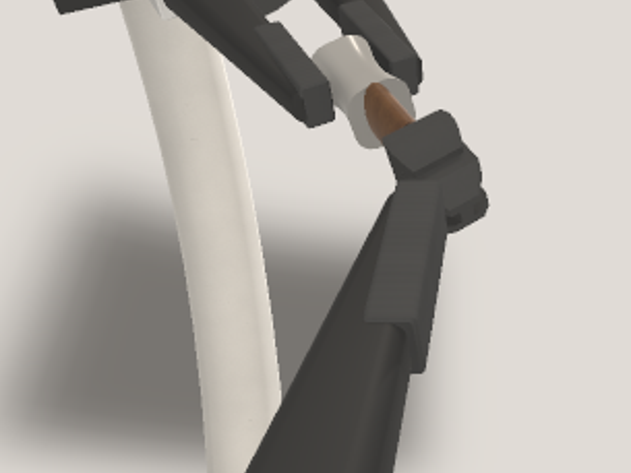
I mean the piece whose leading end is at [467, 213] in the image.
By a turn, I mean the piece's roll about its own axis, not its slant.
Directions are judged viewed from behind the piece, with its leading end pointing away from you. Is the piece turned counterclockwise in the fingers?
No
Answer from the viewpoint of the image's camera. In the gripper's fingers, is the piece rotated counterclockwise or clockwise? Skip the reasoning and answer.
Counterclockwise
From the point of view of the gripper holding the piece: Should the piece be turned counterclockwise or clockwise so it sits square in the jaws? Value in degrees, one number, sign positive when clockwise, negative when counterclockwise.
-9.8
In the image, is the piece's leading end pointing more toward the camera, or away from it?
Toward
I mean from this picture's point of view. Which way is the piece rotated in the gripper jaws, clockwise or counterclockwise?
Counterclockwise
